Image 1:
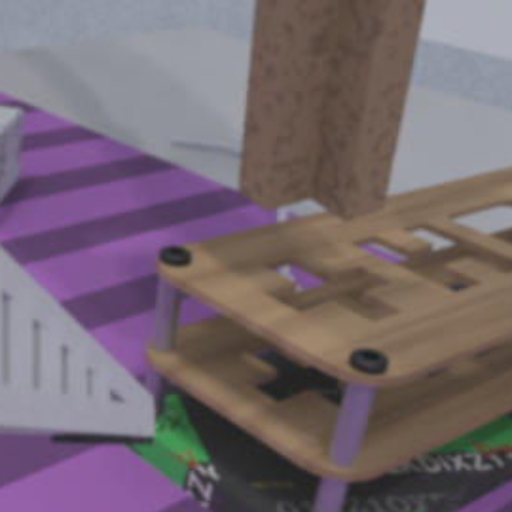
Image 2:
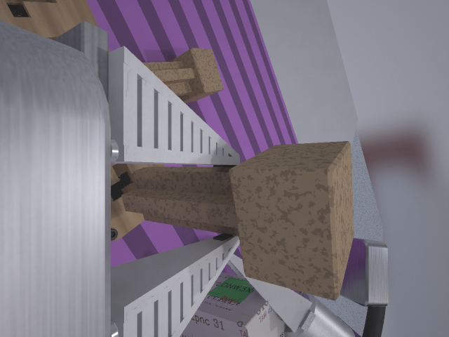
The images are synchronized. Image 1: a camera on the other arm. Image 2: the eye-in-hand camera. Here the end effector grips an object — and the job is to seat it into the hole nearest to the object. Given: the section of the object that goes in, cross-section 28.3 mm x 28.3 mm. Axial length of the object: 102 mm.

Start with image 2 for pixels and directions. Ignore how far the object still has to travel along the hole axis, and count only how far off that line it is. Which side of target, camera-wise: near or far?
Near.
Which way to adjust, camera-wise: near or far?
Far.
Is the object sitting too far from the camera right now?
No
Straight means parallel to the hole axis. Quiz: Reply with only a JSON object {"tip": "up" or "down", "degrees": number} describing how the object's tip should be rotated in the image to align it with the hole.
{"tip": "down", "degrees": 7.5}
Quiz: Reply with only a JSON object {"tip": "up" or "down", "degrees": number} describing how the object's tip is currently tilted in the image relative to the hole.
{"tip": "up", "degrees": 7.5}
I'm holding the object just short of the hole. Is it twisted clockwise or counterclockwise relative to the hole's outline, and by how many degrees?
Clockwise, 9.9 degrees.
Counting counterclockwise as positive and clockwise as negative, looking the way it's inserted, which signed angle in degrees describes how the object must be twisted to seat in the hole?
9.9°
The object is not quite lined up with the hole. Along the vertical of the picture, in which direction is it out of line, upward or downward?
Downward
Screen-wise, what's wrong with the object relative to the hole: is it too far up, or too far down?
It's too far down on the screen.
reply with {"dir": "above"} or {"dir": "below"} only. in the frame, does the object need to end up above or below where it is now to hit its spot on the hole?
{"dir": "above"}
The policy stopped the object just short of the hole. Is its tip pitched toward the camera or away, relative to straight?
Its tip is pitched toward the camera.
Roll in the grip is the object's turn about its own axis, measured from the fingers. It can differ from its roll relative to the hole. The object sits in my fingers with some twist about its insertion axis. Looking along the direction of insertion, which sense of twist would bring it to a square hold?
Clockwise
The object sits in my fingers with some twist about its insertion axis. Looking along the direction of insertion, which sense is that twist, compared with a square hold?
Counterclockwise
